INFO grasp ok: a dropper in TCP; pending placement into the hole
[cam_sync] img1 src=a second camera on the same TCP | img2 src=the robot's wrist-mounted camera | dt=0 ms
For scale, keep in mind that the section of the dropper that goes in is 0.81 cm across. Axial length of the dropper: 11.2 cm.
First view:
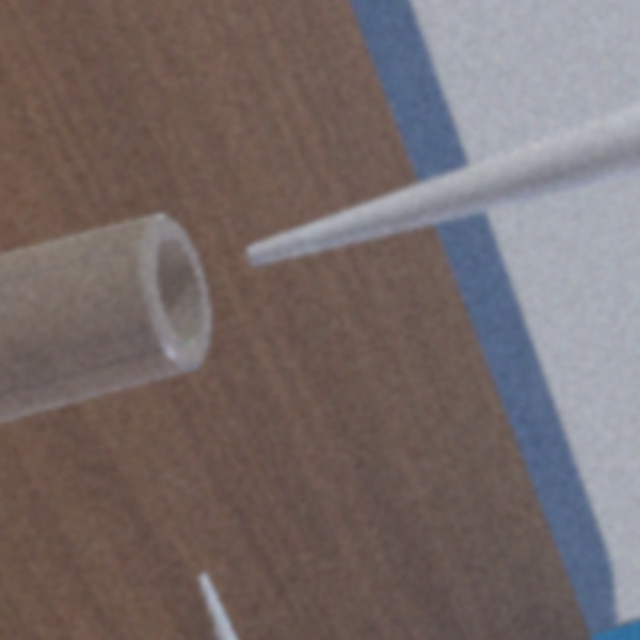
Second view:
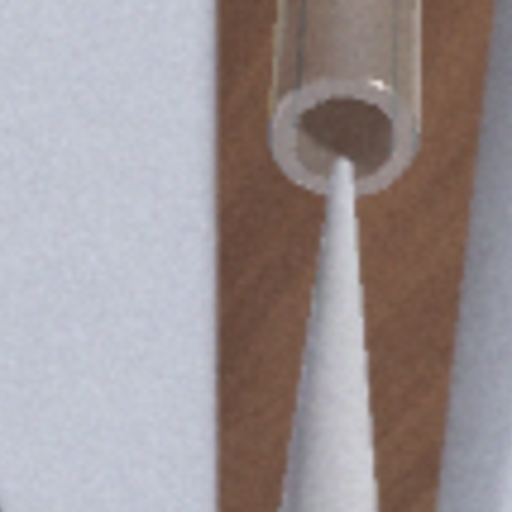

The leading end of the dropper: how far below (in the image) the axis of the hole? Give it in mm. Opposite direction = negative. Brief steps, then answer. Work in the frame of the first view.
Tip at x=251, y=255, hole at x=180, y=290
Gap along the axis ≈ 6.9 mm
Pushed straight in, it lands at x=166, y=278
Its miss has a component of 15.0 px up in the image
Scale that way ≈ 11.9 px/mm
Offset = 15.0 / 11.9 = 1.3 mm
Answer: -1.3
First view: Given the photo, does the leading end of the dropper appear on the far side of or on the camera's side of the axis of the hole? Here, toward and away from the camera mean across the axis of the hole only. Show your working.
The first view: tip at x=251, y=255, hole at x=180, y=290
The second view: tip at x=342, y=166, hole at x=343, y=140
Let g be the gap along the axis, d the offset away from the first view's camera, and s the offset downward in the first view
s ≈ -1.3 mm
In the first view it looks 5.7 mm out along the axis: 0.94 g + 0.33 d = 5.7
In the second view it looks -0.1 mm across the axis (right is positive): 0.49 d - 0.87 s = -0.1
Solving: g = 6.9 mm, d = -2.5 mm
Answer: camera's side
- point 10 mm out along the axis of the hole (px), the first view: x=301, y=258
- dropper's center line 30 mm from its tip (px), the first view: x=601, y=151
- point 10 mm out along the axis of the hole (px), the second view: x=340, y=215
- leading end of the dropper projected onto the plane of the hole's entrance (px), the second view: x=344, y=115
